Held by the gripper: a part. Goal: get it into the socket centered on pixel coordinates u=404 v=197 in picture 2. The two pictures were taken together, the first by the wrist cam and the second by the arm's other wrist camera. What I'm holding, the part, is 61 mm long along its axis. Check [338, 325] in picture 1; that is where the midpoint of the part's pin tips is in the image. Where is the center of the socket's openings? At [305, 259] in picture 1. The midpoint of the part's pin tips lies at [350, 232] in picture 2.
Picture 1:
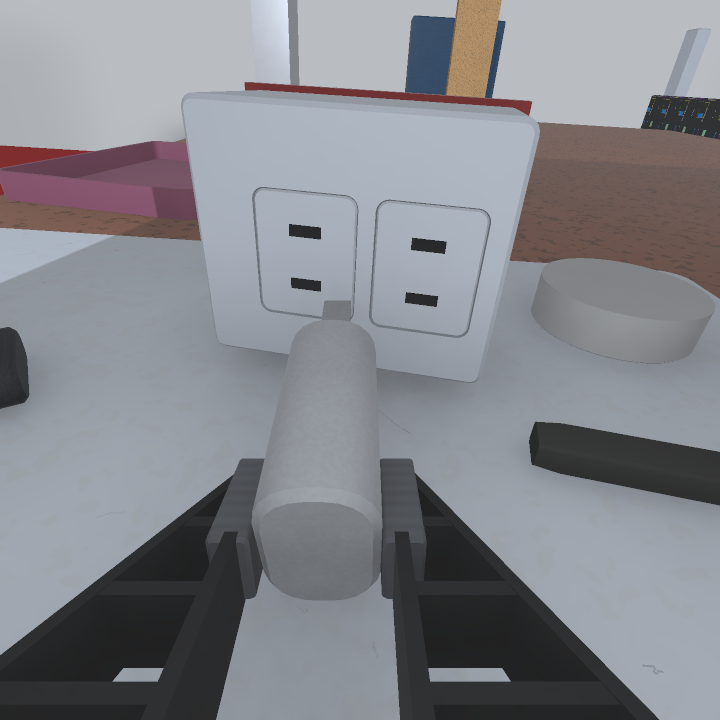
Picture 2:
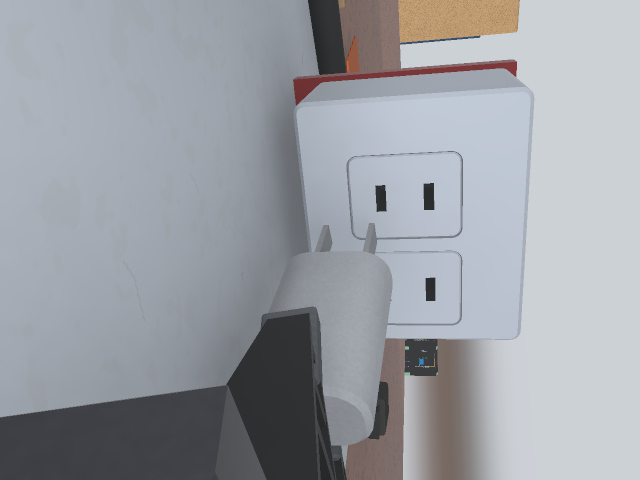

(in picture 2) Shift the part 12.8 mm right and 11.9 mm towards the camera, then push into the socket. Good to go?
Not yet. Tilt the part's tail end 12.1° towards the camera, pivoting on its tip. Turn it 2.6° clockwise, as seen from its tail end. Then make that move, and guide it straight in.
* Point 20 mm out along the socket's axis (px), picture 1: [274, 291]
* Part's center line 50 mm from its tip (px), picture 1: [324, 489]
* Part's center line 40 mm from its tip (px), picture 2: [323, 337]
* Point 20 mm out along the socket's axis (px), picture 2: [403, 226]
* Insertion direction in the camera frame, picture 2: [0.16, -0.41, 0.90]
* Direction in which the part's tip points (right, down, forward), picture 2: [0.19, -0.58, 0.79]
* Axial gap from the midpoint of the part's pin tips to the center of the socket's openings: 2.0 mm
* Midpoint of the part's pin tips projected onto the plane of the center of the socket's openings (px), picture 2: [351, 229]
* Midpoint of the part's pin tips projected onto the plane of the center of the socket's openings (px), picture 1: [340, 321]
